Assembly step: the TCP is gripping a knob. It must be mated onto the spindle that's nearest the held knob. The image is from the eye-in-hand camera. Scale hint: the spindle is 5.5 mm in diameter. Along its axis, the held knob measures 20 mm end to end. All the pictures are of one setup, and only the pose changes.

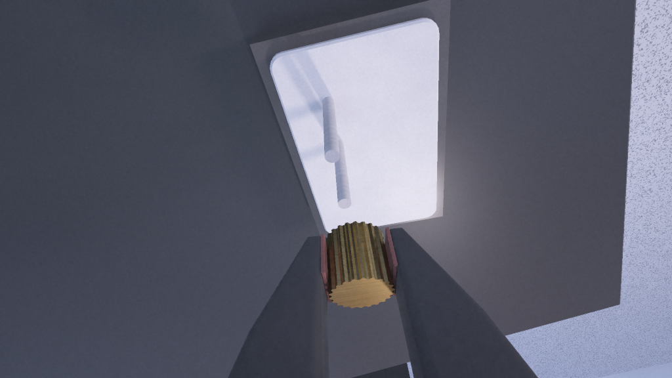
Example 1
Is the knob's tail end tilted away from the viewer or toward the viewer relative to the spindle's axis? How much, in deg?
Away, 6 deg
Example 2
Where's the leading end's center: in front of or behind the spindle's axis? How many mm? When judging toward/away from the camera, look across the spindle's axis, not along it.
In front, 3.0 mm
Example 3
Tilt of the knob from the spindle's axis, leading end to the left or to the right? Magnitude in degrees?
Left, 1 deg
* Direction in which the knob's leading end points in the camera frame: [-0.07, -0.72, 0.69]

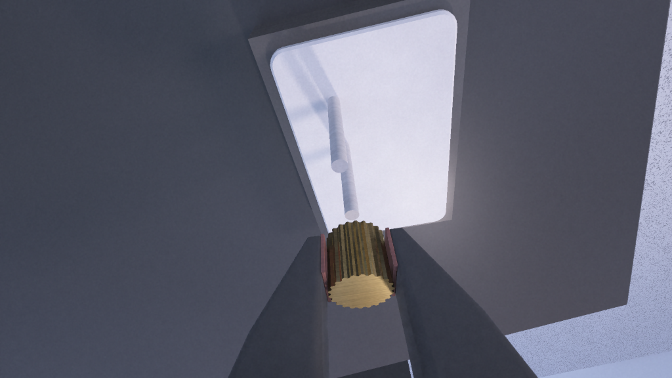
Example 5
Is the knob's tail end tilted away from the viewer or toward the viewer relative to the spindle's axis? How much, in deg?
0 deg
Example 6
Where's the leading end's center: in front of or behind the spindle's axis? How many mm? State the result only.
0.0 mm
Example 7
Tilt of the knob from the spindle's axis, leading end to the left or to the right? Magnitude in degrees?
0 deg
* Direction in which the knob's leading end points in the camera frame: [-0.05, -0.68, 0.74]

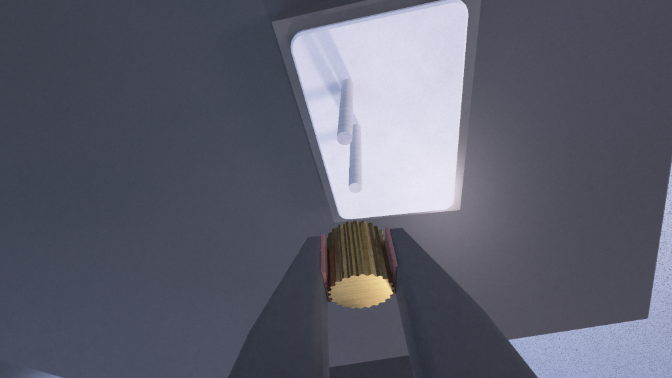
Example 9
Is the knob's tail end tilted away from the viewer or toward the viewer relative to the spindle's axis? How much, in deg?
0 deg
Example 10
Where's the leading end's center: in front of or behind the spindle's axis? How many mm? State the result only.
Behind, 1.5 mm
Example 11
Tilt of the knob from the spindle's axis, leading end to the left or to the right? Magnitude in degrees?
Left, 6 deg
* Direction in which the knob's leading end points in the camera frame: [-0.05, -0.68, 0.74]
